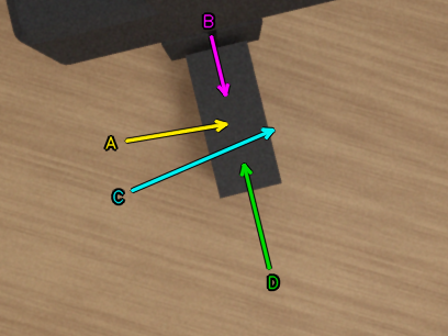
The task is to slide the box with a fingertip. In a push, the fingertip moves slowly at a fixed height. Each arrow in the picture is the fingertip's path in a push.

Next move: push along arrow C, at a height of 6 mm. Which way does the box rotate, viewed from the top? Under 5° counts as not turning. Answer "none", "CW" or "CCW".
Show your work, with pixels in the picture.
The push goes from (132, 190) to (272, 130).
In the picture, it goes mostly right.
The center of mass is at (233, 123).
The push's line passes below the center of mass.
Pushing right, below the center of mass, turns it counterclockwise.
Answer: CCW
